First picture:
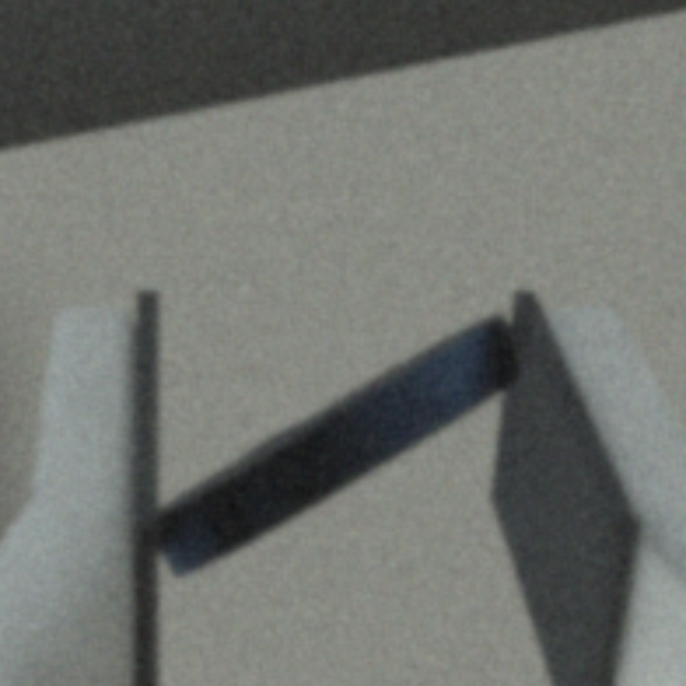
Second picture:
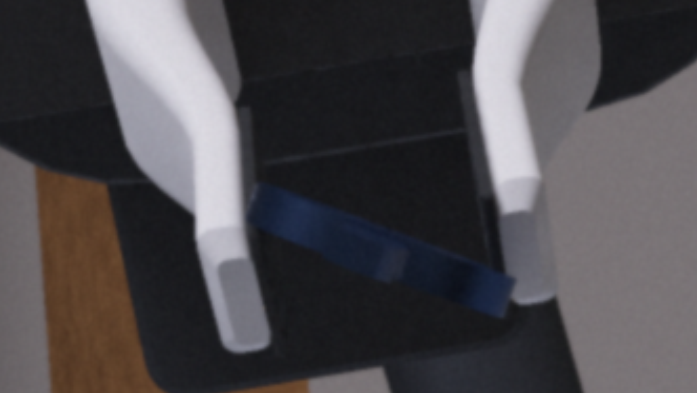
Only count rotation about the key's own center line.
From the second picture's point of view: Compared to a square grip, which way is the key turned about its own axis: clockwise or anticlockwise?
clockwise
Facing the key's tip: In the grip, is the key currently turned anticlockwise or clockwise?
clockwise
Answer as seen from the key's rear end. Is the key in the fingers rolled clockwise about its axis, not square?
no
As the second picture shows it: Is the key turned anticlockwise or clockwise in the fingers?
clockwise
